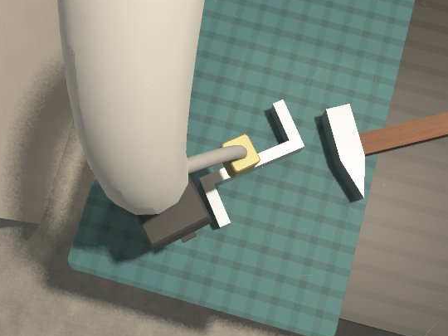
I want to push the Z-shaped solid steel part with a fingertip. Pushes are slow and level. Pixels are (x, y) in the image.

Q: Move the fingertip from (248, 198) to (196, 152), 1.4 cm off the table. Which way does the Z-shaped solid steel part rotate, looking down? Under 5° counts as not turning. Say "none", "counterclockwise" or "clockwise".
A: clockwise
